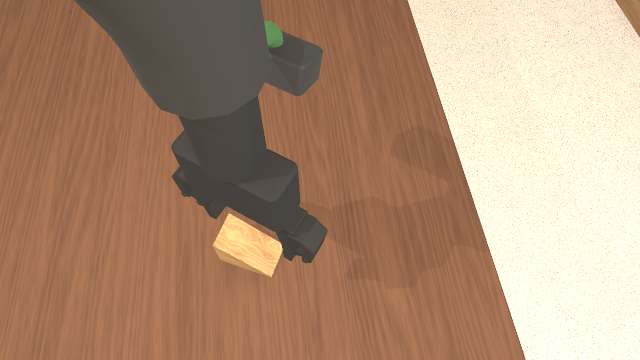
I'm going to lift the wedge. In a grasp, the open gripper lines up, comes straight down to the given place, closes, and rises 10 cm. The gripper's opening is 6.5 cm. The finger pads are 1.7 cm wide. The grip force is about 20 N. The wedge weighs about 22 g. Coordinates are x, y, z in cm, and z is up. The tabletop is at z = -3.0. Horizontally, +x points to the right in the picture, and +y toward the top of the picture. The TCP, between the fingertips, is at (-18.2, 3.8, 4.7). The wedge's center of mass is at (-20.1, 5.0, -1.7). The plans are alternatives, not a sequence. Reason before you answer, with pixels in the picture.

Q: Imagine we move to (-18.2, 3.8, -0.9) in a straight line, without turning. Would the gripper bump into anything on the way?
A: Path of the gripper's tip: (255, 229) to (262, 254)
Height above the table: 7.7 cm to 2.1 cm
After 4.1 cm, a finger hits the wedge at (220, 235).
Answer: Yes

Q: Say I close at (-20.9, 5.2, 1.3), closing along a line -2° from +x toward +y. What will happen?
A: Open fingertips: (193, 229) and (266, 232)
Their height above the table: 4.3 cm
Way in: clear.
Between the pads: nothing. They close 0.6 cm short of it.
Answer: The fingers miss it, and close on air.

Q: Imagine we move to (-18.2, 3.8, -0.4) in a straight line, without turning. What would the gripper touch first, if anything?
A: Path of the gripper's tip: (255, 229) to (261, 252)
Height above the table: 7.7 cm to 2.6 cm
After 4.1 cm, a finger hits the wedge at (220, 235).
Answer: The wedge
